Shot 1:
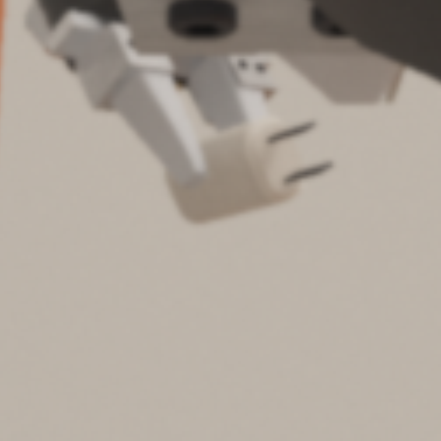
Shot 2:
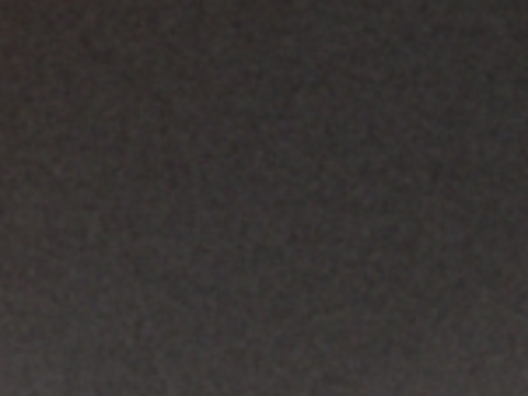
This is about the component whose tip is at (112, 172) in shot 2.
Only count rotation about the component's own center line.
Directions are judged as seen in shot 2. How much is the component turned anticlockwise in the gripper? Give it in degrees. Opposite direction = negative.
-26
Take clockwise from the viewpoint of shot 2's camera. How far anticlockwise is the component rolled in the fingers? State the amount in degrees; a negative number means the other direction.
-26
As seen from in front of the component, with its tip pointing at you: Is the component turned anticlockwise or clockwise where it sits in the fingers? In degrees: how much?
26° anticlockwise
